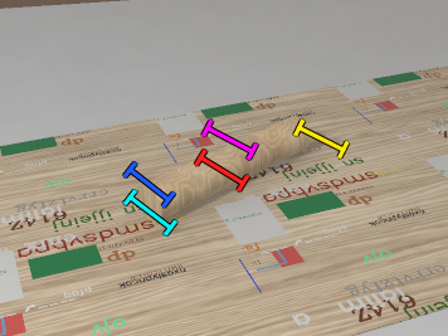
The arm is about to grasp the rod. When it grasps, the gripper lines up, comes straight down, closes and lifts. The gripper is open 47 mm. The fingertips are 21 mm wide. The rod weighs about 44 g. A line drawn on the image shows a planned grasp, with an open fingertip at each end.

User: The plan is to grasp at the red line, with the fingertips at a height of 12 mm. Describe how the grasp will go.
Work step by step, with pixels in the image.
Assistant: Open fingertips: [200, 157] and [243, 183]
Way in: clear.
The fingers overlap it by 14 mm from their tips.
Width at the pads: 27 mm
Once gripped, the pads press on it head-on.
Weight: about 44 g
Center of mass: [229, 165], 7 mm horizontally from the middle of where it's gripped
The pads can hold that.
Answer: It's held firmly, and lifts cleanly.
